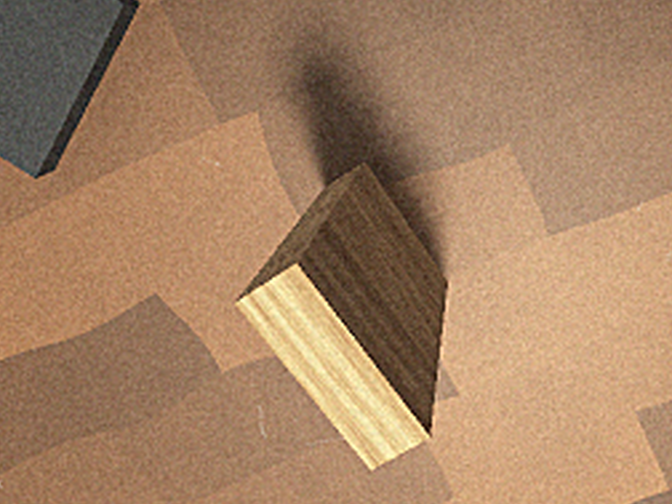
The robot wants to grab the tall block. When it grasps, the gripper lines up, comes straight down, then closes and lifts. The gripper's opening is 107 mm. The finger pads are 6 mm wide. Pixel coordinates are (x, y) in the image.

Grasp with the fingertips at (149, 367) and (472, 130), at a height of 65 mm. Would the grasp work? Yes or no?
Yes
